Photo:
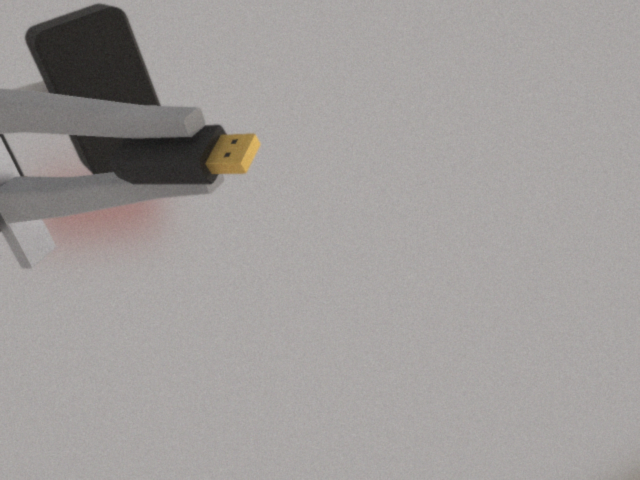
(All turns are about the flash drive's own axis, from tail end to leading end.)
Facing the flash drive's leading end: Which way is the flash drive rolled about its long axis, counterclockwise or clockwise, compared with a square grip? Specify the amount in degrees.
18 degrees counterclockwise
